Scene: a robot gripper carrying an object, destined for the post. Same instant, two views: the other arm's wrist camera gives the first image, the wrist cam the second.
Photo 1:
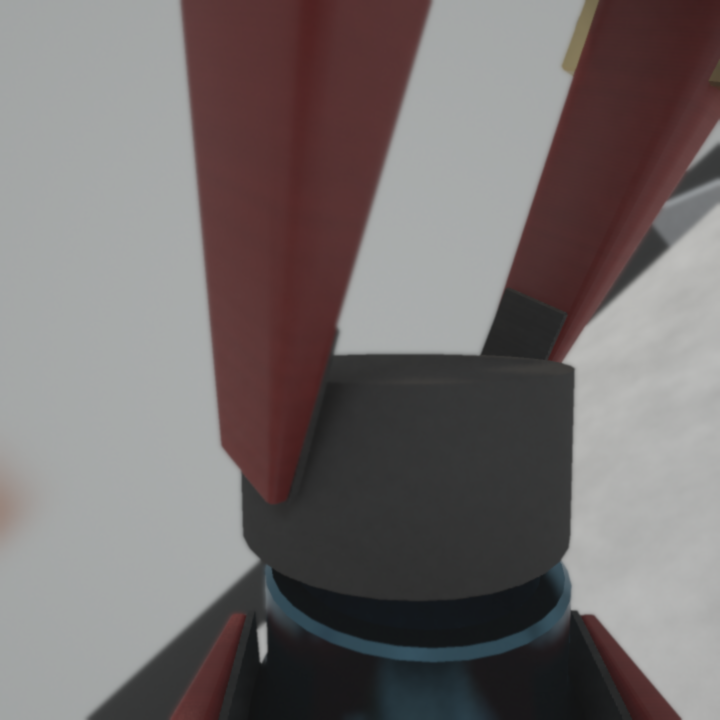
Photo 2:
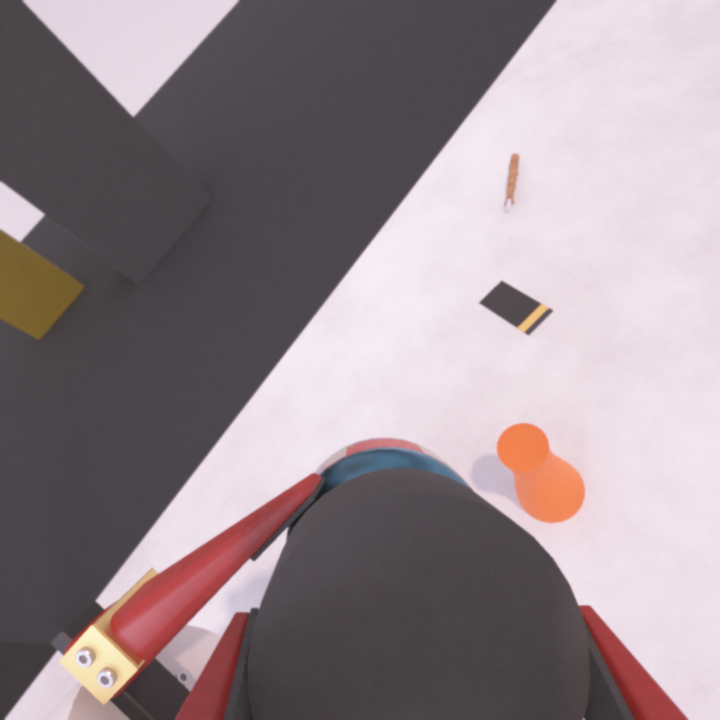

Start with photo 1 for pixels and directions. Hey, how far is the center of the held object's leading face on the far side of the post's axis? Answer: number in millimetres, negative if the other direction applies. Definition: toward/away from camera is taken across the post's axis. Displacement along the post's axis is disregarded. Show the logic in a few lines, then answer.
Photo 1: leading end at (401, 514), post at (413, 551)
Photo 2: leading end at (401, 598), post at (398, 600)
Let g be the gap along the axis, d the offset away from photo 1's camera, and s the offset to the right in photo 1
s ≈ -2.1 mm
In photo 1 it looks 6.2 mm out along the axis: 0.89 g + 0.46 d + 0.01 s = 6.2
In photo 2 it looks 0.6 mm across the axis (right is positive): 0.86 d + 0.51 s = 0.6
Solving: g = 6.0 mm, d = 1.9 mm
Answer: 1.9
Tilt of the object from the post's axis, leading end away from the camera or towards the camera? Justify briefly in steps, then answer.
If it were straight, the object would be seen about 66° from end-on
It's seen about 68° from end-on
Its tail end leans 68 - 66 = 2° away from the camera, so its leading end points towards the camera
Answer: Towards
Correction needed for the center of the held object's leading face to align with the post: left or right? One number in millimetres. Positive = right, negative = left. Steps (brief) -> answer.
Leading end at (401, 514), post at (413, 551)
Gap along the axis ≈ 5.9 mm
Pushed straight on, it lands at (401, 545)
Its miss has a component of 11.8 px left
Scale that way ≈ 5.56 px/mm
Offset = 11.8 / 5.56 = 2.1 mm
Answer: 2.1
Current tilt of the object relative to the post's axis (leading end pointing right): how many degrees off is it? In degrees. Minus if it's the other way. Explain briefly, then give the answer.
Leading end at (401, 514)
20 mm back along its center line: (401, 405)
If it were straight, that would be at (402, 406)
The difference has a component of 0.7 px left
At about 5.65 px/mm, that's 0.7 / 5.65 = 0.1 mm
Its tail end leans asin(0.1 / 20) = 0° that way
Answer: 0
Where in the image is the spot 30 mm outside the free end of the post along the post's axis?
(414, 385)
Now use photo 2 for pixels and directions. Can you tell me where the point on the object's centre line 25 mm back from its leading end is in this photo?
(418, 658)
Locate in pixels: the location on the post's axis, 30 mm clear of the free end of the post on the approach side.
(414, 677)
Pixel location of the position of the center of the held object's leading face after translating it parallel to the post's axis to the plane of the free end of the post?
(399, 587)
